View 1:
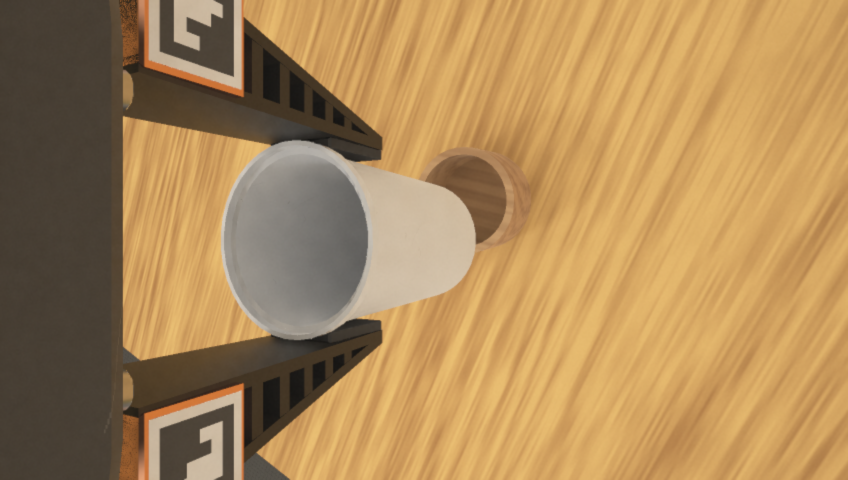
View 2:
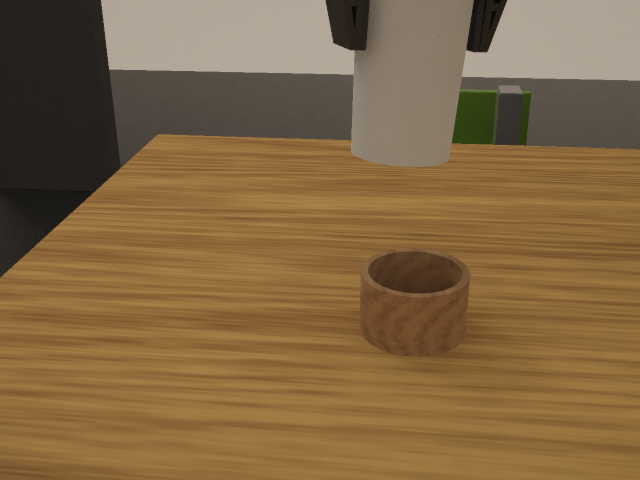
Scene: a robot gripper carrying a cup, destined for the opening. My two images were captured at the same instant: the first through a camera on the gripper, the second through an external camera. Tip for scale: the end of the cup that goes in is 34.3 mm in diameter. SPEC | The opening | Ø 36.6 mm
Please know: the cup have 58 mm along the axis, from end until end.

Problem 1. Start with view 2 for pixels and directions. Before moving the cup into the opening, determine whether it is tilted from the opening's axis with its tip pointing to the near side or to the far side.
Near side
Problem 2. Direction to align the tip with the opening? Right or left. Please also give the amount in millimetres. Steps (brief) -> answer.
Tip at [399, 153], opening at [415, 271]
Gap along the axis ≈ 51.4 mm
Pushed straight in, it lands at [395, 284]
Its miss has a component of 19.1 px left
Scale that way ≈ 2.63 px/mm
Offset = 19.1 / 2.63 = 7.3 mm
Answer: Right, 7.3 mm
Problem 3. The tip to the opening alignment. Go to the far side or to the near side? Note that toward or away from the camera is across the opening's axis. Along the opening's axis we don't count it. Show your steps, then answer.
View 2: tip at [399, 153], opening at [415, 271]
View 1: tip at [423, 240], opening at [462, 200]
Let g be the gap along the axis, d the offset away from view 2's camera, and s the offset to the right in view 2
s ≈ -7.3 mm
In view 2 it looks 40.7 mm out along the axis: 0.9 g + 0.44 d + 0.01 s = 40.7
In view 1 it looks 12.1 mm out along the axis: 0.37 g + 0.84 d - 0.38 s = 12.1
Solving: g = 50.8 mm, d = -11.3 mm
Answer: Far side
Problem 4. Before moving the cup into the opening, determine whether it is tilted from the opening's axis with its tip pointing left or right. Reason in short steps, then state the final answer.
Tip at [399, 153]
50 mm back along its center line: [414, 5]
If it were straight, that would be at [405, 5]
The difference has a component of 8.9 px right
At about 3.09 px/mm, that's 8.9 / 3.09 = 2.9 mm
Its back end leans asin(2.9 / 50) = 3° that way, so its tip points left
Answer: Left
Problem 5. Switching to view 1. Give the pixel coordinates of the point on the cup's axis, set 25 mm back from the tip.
[378, 240]
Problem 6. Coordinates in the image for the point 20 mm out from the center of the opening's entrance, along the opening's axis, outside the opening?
[441, 201]
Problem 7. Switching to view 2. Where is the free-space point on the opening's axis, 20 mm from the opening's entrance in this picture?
[417, 223]
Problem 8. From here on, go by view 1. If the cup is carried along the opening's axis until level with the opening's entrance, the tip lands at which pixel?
[481, 229]
